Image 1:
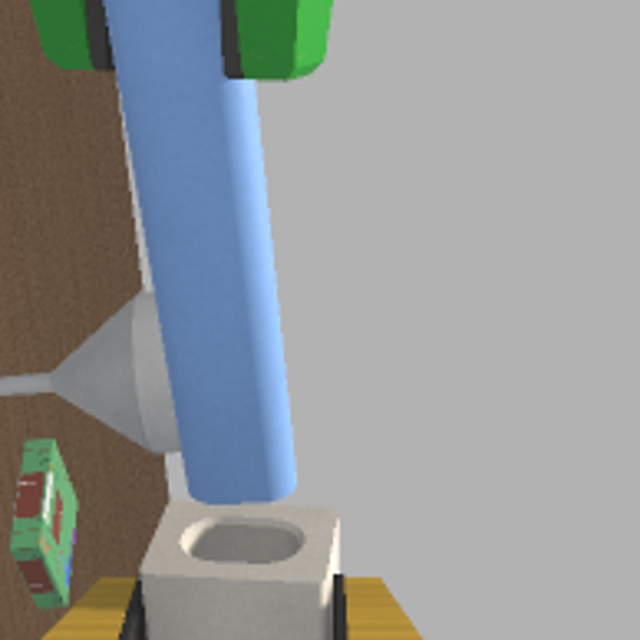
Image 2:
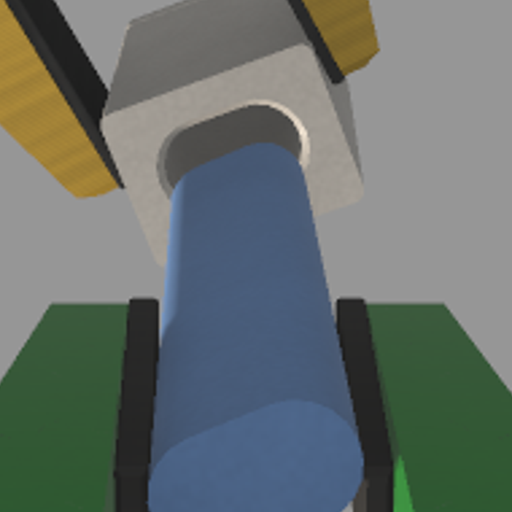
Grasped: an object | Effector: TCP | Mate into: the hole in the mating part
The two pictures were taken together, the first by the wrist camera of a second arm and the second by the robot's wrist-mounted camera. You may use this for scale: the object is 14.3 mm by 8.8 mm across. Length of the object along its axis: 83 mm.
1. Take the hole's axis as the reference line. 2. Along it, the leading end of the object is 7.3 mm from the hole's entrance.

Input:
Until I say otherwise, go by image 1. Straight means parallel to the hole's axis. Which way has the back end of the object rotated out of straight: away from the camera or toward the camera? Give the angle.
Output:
Toward the camera, 4°
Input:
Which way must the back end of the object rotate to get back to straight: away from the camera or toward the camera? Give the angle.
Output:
Away from the camera, 4°
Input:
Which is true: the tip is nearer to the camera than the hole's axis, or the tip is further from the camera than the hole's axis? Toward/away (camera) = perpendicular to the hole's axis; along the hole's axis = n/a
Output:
Further
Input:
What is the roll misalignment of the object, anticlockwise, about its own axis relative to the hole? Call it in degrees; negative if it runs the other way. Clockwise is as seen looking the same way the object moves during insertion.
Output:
2
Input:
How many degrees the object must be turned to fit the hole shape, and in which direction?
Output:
2° clockwise
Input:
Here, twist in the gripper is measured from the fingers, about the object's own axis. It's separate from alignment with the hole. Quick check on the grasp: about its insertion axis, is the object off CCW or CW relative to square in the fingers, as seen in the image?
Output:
CCW
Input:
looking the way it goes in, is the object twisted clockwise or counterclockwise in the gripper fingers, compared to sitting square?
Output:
counterclockwise
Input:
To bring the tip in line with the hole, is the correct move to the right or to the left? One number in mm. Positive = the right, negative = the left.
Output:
-0.4
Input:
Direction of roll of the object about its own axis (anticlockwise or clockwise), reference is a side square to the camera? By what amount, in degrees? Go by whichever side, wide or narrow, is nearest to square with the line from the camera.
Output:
11° clockwise
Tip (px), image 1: (242, 484)
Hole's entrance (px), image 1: (242, 539)
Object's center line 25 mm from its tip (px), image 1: (217, 308)
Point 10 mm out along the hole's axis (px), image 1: (239, 473)
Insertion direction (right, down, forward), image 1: [0.02, 0.86, 0.51]
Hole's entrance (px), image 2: (232, 158)
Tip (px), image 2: (238, 195)
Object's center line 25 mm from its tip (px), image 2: (241, 255)
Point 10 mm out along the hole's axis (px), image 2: (231, 187)
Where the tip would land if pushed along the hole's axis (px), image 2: (239, 173)
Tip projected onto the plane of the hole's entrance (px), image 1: (245, 531)
